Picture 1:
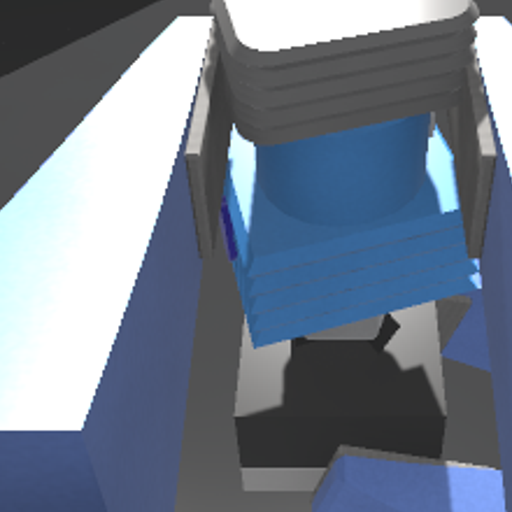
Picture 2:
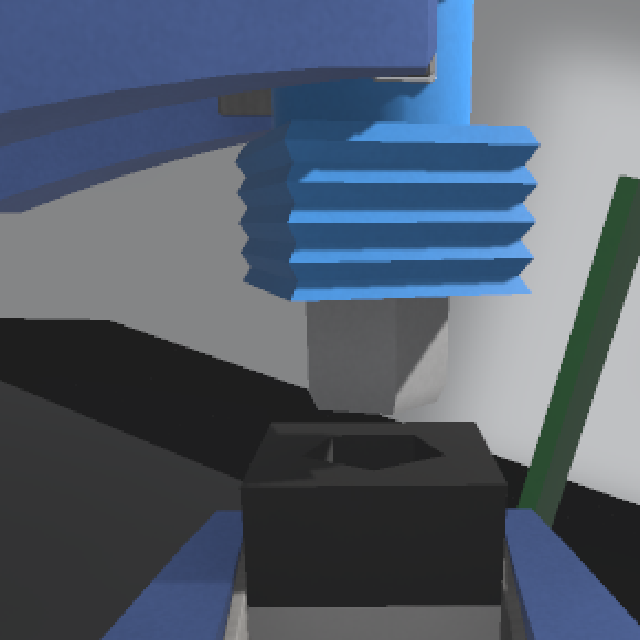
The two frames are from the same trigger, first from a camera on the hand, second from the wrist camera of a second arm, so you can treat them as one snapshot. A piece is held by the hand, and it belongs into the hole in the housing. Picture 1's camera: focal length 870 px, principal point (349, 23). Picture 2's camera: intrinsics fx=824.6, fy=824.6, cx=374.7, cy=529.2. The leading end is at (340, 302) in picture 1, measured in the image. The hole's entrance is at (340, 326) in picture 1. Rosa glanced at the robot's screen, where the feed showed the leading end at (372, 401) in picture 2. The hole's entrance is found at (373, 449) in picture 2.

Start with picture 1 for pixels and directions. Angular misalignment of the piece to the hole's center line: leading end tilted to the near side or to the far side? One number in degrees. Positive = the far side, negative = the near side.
0

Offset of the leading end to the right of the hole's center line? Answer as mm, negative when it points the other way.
0.0

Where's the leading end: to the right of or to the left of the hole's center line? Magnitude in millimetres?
0.0 mm

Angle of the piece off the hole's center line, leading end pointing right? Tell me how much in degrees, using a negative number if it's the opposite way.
0

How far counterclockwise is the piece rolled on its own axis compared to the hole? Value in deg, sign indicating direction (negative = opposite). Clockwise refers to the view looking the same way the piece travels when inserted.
17
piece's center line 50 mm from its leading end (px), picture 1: (341, 69)
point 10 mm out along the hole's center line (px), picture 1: (340, 289)
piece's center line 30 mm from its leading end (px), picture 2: (370, 161)
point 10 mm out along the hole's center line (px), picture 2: (372, 377)
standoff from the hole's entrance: 6.7 mm
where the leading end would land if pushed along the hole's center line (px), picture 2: (373, 449)
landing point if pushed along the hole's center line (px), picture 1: (340, 326)
